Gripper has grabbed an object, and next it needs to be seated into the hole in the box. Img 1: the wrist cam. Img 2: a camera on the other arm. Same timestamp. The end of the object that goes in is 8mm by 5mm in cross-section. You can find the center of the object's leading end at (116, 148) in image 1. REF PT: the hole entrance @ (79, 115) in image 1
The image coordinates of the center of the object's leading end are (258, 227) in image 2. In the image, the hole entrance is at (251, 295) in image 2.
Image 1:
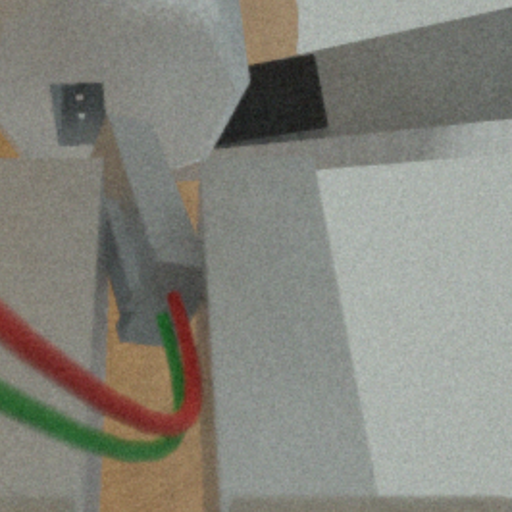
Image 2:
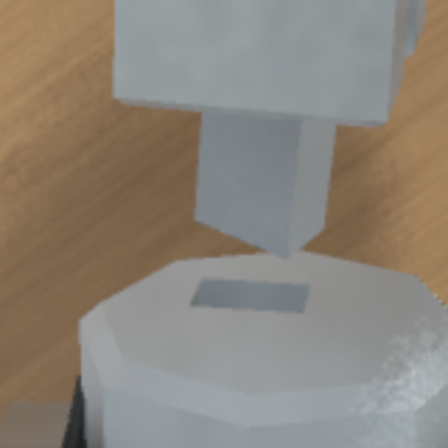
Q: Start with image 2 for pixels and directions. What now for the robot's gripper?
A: Swing the object's rear end 4° left and 13° away from the camera, pivoting on its leading end. Turn it 24° counterclockwise, as seen from its rear end. Shift the object 0.5 mm left and 4.3 mm away from the camera. Then push it straight in.

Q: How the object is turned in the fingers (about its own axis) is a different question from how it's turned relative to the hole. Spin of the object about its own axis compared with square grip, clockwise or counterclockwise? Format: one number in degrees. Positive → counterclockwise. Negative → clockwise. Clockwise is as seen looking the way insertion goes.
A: -21
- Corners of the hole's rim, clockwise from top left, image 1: (49, 84), (102, 82), (108, 144), (58, 146)
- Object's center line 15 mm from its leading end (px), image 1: (145, 239)
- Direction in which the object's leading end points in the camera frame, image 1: [-0.21, -0.67, 0.71]
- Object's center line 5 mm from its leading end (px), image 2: (264, 168)
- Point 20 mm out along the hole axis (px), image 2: (252, 41)
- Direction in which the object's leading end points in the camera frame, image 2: [-0.06, 0.85, 0.52]
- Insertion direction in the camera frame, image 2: [0.00, 0.95, 0.32]
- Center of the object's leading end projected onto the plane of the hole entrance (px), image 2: (258, 317)
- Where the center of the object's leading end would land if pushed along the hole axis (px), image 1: (117, 105)

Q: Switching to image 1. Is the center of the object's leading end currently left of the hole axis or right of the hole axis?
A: Right

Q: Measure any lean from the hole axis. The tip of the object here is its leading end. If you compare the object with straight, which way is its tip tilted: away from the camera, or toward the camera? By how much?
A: Away from the camera, 7 degrees

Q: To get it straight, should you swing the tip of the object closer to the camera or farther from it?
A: closer
